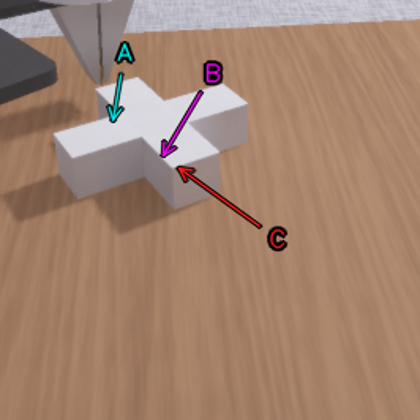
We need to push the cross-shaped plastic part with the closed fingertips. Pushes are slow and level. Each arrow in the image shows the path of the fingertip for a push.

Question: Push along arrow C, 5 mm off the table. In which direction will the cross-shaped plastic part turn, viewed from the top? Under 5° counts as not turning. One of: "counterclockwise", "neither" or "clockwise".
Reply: neither
